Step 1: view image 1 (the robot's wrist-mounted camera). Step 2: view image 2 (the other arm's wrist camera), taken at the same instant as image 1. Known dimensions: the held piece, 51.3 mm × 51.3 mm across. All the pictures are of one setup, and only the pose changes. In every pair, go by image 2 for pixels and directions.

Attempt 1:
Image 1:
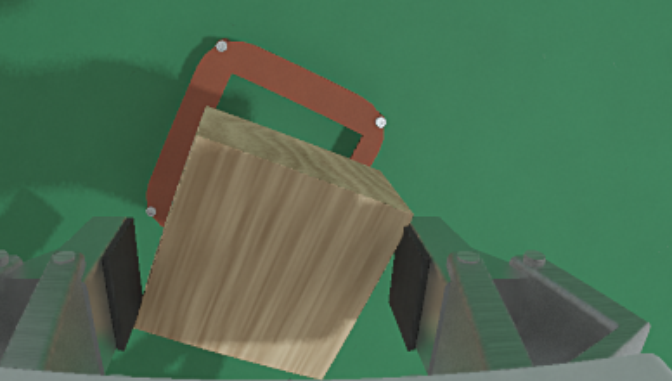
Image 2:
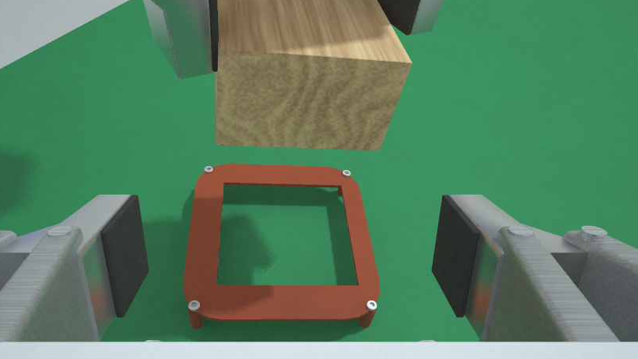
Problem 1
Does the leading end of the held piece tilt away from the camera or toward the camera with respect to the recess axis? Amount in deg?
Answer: 1° toward
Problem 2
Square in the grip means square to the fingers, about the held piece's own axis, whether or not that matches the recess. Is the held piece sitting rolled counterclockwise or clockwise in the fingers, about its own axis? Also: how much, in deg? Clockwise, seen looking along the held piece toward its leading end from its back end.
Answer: 21° clockwise
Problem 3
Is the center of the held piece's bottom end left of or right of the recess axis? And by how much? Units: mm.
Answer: 4 mm left

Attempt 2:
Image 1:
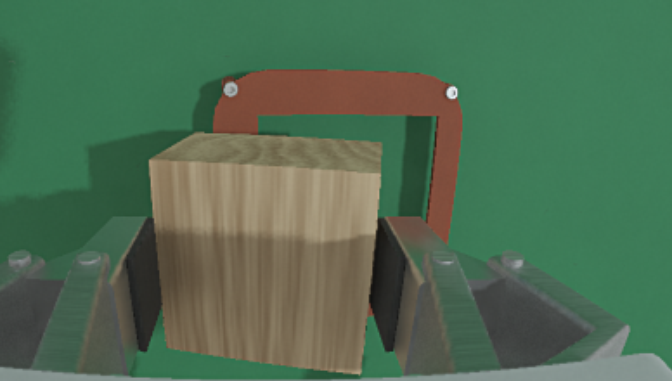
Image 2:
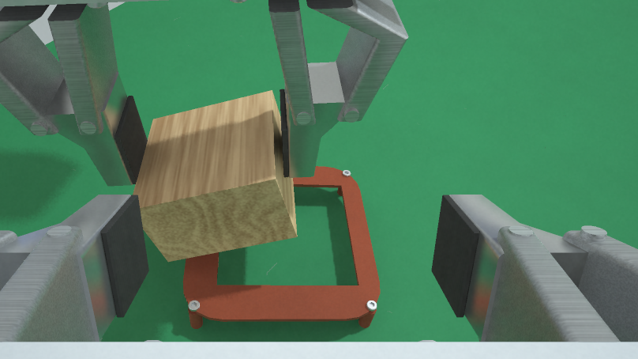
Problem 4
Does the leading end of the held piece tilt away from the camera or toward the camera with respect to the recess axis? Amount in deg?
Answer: 0°
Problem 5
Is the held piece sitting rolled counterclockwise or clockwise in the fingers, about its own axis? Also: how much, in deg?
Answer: 0°
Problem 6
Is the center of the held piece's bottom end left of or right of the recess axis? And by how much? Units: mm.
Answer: 23 mm left

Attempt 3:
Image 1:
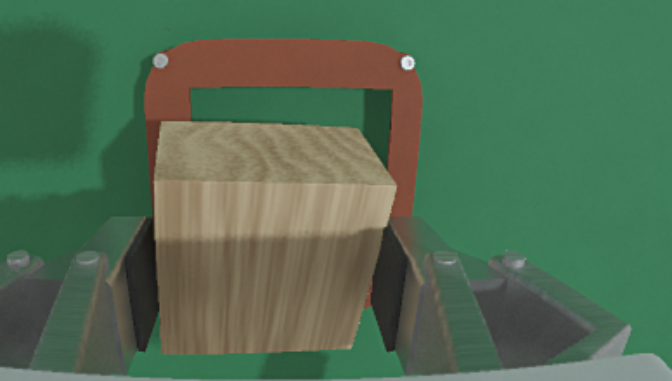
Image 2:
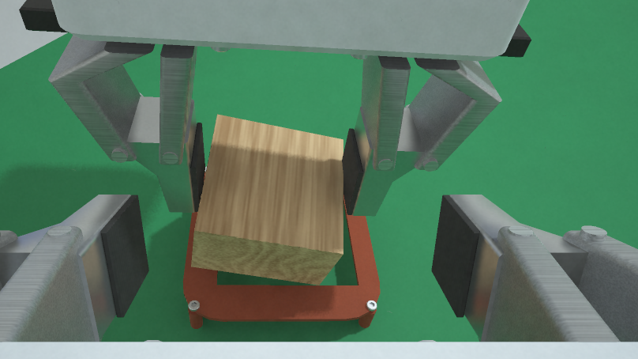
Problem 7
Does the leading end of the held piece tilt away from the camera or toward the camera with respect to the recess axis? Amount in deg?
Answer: 11° away
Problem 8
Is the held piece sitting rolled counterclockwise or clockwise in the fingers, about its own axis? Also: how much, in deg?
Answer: 5° clockwise
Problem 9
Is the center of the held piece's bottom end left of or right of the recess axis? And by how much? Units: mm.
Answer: 10 mm left

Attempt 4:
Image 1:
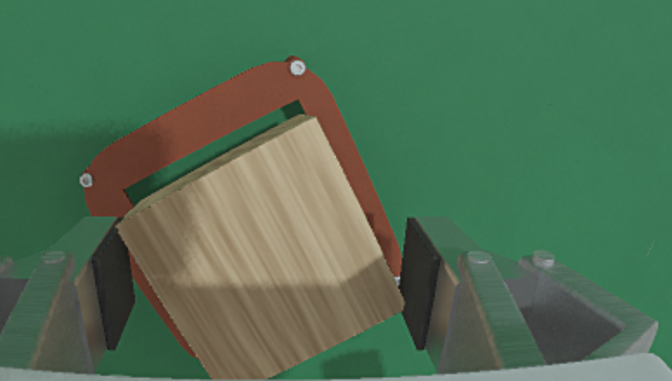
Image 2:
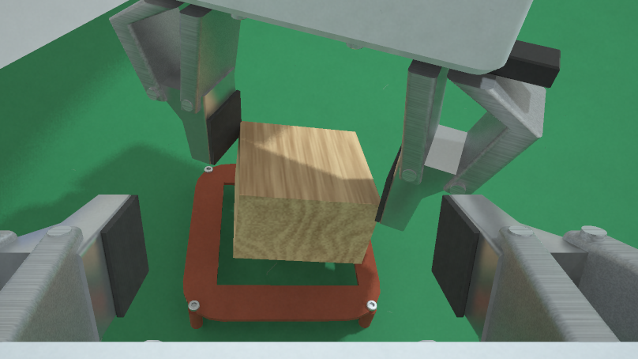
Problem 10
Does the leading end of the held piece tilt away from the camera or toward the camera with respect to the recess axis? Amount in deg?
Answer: 9° toward
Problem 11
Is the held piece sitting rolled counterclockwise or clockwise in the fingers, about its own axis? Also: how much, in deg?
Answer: 28° counterclockwise
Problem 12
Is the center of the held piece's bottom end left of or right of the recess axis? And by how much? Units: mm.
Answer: 3 mm right
